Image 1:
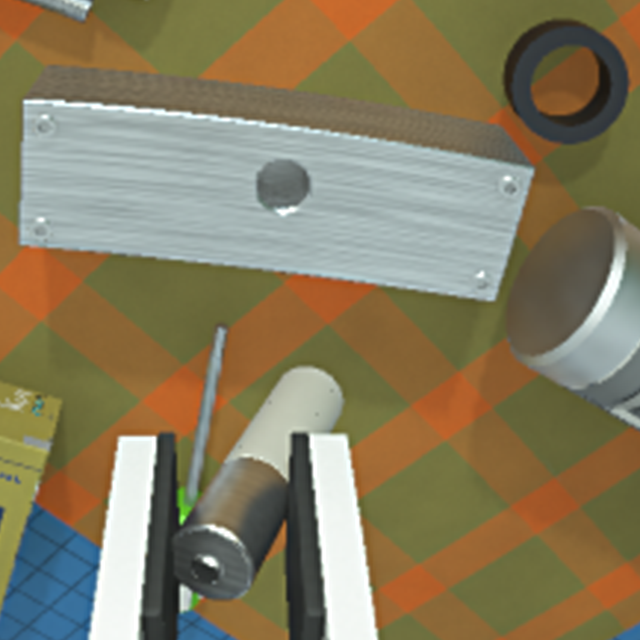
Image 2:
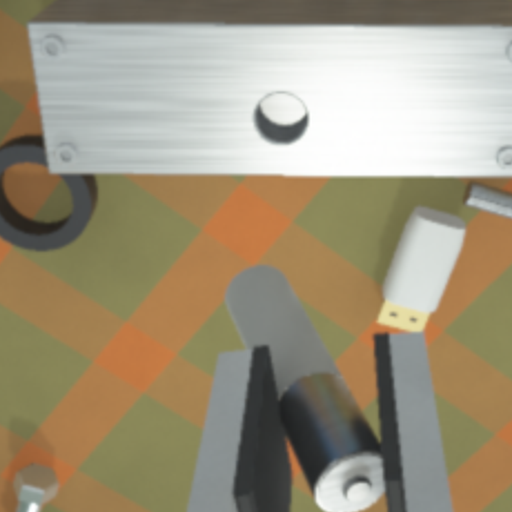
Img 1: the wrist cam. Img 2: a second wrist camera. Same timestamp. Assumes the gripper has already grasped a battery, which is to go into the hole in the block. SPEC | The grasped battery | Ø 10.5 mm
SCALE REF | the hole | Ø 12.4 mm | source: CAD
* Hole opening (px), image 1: [283, 186]
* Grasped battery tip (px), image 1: [309, 397]
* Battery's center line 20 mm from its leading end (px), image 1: [271, 461]
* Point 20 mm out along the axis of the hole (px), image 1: [288, 221]
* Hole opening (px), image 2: [281, 119]
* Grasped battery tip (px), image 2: [256, 291]
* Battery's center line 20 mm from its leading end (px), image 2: [294, 367]
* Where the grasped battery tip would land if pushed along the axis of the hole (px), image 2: [282, 120]
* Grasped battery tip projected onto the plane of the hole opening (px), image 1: [282, 185]
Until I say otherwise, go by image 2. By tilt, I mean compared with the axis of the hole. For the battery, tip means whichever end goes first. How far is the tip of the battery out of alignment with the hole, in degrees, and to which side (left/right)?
21 degrees, left
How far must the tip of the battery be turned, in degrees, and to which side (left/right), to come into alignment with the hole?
21 degrees, right
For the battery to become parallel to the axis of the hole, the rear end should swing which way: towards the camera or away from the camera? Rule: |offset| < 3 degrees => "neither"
neither
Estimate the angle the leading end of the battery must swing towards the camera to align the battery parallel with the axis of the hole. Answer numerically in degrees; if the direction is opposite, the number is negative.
-2
